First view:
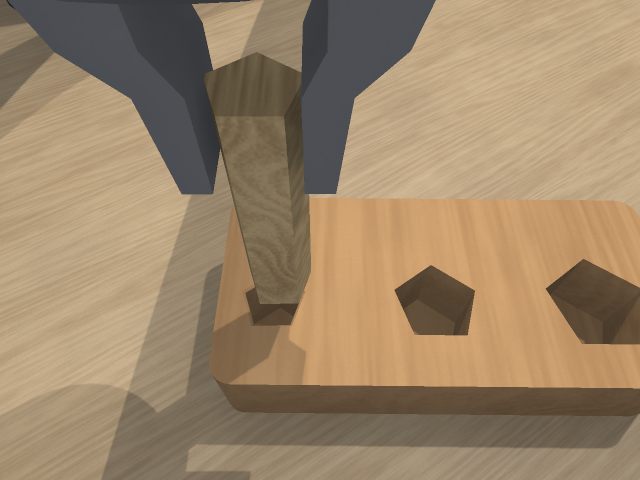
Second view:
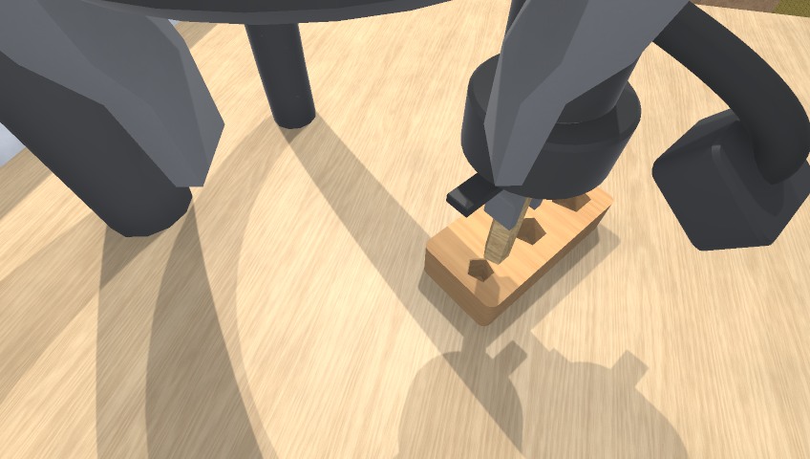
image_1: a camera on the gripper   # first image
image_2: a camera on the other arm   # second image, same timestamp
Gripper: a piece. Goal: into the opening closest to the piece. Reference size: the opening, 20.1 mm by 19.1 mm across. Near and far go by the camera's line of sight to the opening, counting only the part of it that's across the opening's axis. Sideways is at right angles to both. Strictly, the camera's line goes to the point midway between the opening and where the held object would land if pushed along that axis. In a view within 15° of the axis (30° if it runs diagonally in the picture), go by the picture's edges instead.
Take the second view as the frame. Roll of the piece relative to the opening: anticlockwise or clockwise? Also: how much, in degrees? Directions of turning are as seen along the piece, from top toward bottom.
Anticlockwise, 1°

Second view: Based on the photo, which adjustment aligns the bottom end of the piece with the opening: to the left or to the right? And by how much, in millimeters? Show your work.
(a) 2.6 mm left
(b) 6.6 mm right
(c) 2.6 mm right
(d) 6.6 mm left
Bottom at [495, 253], opening at [480, 269]
Gap along the axis ≈ 24.0 mm
Pushed straight in, it lands at [489, 270]
Its miss has a component of 8.9 px to the right
Scale that way ≈ 1.35 px/mm
Offset = 8.9 / 1.35 = 6.6 mm
Answer: d

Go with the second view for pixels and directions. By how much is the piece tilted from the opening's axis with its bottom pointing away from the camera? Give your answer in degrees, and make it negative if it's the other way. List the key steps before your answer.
Bottom at [495, 253]
30 mm back along its center line: [503, 228]
If it were straight, that would be at [503, 228]
The difference has a component of 0.0 px nearer to the camera
At about 1.23 px/mm, that's 0.0 / 1.23 = 0.0 mm
Its top leans asin(0.0 / 30) = 0° that way
Answer: 0
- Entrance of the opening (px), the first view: [273, 300]
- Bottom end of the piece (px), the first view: [280, 280]
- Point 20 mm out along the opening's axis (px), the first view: [268, 271]
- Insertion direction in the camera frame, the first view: [0.00, 0.55, 0.83]
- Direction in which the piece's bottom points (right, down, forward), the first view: [0.00, 0.55, 0.83]
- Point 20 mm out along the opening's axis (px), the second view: [484, 255]
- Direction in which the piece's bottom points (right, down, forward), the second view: [0.01, 0.59, 0.81]
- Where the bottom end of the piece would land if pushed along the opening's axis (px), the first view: [285, 314]
